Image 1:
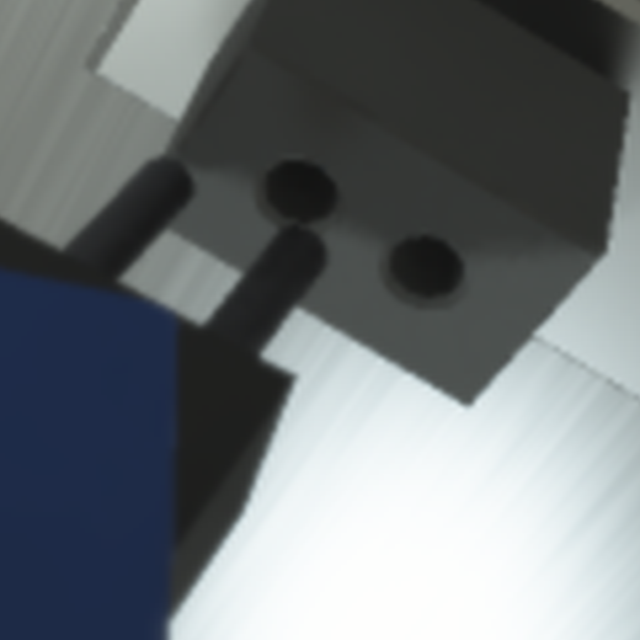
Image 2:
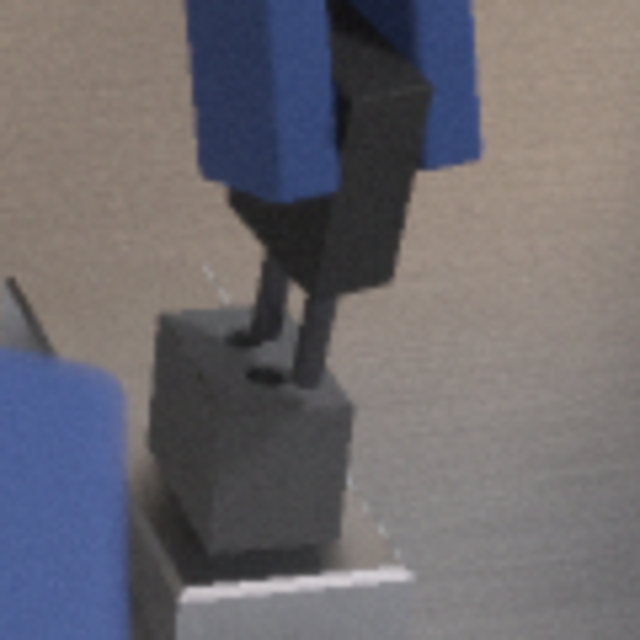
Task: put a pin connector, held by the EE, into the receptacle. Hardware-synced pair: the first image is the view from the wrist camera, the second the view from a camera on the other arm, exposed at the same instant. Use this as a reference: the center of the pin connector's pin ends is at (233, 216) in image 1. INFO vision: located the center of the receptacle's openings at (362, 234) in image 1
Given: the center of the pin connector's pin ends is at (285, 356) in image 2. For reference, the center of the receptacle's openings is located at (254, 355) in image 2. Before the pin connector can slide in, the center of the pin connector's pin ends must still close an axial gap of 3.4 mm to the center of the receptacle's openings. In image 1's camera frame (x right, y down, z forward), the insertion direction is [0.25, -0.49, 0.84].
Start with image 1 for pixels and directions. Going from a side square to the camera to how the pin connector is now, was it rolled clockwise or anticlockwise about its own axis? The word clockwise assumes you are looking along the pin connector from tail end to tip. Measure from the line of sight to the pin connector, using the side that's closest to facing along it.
Anticlockwise
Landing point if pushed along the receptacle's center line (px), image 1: (249, 180)

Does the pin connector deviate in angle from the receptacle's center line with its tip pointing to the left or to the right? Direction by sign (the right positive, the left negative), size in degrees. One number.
11

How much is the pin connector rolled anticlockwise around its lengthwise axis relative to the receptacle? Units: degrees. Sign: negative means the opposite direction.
13

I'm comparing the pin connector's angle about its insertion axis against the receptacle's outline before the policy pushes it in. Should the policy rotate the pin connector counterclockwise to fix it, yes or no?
No.

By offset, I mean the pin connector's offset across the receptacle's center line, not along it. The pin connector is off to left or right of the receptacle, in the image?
Left
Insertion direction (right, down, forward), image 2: [-0.07, 0.91, 0.40]
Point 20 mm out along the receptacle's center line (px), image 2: (271, 178)
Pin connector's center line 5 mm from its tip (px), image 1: (193, 263)
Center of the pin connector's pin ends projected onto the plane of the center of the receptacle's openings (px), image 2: (282, 386)

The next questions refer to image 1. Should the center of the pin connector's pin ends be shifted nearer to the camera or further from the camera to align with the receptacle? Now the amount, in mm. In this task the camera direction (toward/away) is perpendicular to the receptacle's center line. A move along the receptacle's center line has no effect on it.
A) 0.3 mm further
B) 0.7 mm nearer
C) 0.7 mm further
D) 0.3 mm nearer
C

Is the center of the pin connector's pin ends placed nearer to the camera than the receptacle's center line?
Yes

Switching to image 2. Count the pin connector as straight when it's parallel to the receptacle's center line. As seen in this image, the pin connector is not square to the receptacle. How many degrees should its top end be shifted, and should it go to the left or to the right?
4 degrees, to the left
